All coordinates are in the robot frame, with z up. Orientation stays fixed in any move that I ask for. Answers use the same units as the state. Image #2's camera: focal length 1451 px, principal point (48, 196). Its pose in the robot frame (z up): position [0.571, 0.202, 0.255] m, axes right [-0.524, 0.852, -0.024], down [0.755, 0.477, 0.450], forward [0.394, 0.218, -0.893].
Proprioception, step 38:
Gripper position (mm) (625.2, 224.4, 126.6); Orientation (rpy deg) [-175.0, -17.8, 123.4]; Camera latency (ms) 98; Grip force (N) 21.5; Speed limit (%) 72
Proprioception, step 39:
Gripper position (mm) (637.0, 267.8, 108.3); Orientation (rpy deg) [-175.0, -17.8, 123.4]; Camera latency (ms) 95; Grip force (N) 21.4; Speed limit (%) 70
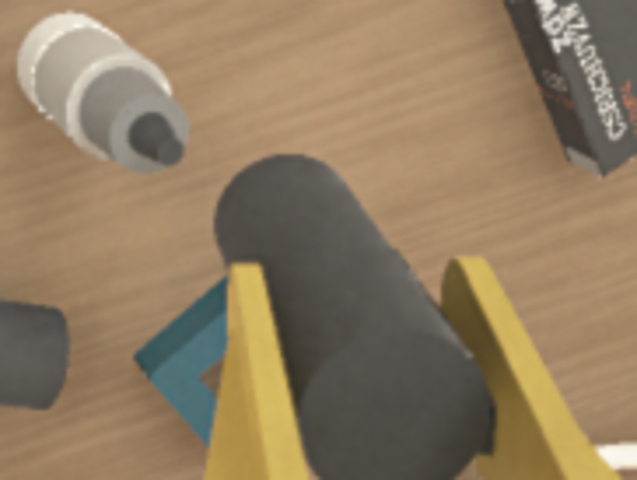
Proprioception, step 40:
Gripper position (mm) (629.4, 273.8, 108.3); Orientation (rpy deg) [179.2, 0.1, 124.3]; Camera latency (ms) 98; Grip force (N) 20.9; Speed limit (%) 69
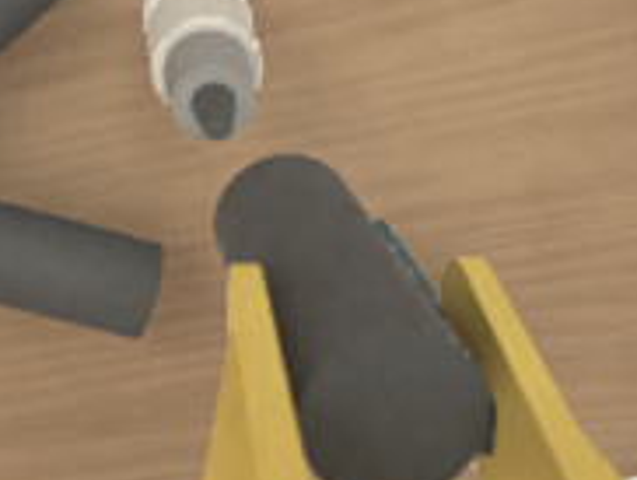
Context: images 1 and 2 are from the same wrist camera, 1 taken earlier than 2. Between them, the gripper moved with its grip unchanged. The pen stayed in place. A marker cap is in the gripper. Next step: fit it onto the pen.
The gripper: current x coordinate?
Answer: 629.4 mm
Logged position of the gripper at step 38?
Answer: (625.2, 224.4, 126.6)
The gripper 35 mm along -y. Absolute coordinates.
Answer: (629.4, 238.8, 108.3)
